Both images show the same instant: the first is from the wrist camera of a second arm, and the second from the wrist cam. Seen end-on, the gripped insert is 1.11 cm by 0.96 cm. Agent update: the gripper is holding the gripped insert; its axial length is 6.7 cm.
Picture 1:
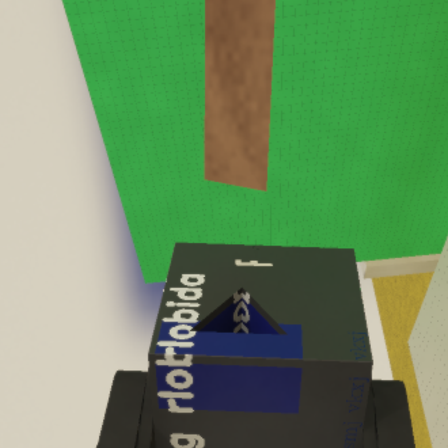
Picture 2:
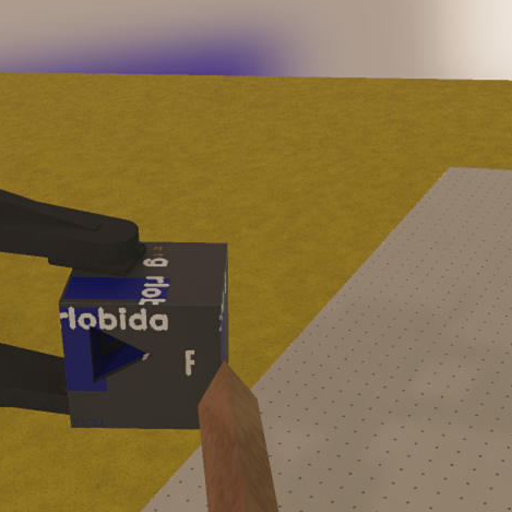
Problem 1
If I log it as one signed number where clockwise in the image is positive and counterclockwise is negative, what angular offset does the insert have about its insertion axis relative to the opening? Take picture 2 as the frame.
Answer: 27°

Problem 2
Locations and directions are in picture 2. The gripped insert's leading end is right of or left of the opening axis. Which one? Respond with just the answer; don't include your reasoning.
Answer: Right

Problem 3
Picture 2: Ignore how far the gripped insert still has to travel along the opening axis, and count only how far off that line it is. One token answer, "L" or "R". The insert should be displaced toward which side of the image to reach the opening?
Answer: L

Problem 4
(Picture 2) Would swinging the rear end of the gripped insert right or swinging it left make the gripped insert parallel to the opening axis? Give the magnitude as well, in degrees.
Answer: 8 degrees left

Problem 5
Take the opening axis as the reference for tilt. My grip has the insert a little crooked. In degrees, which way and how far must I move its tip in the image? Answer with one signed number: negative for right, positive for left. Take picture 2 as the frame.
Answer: -8°

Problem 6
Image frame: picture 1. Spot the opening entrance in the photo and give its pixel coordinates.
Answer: (239, 316)

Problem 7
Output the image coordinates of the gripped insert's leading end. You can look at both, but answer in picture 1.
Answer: (244, 180)

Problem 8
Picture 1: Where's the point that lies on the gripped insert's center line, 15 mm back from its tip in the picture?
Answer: (248, 80)

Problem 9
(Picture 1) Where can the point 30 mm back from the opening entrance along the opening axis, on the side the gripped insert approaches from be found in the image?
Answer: (242, 102)

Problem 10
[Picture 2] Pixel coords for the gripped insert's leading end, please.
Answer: (226, 388)

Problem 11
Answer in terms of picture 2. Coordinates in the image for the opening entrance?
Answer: (111, 354)

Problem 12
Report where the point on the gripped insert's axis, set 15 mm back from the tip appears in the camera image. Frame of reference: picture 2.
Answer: (234, 443)

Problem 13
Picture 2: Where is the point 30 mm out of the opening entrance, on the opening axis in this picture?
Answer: (80, 461)

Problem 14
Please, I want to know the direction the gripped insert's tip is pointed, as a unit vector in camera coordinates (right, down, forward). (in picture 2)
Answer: [-0.15, -0.44, 0.89]

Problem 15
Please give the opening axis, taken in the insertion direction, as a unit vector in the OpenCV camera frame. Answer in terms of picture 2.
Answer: [0.00, -0.43, 0.90]

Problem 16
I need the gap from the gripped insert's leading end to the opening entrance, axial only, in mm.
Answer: 10

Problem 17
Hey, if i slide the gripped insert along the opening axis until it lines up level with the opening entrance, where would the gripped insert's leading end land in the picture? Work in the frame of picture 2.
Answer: (229, 355)

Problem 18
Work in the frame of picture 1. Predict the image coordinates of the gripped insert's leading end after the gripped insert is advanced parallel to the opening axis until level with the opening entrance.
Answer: (243, 239)

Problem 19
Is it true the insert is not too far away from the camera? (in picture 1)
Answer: No

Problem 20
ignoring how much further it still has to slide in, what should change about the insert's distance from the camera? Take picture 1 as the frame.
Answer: make it closer
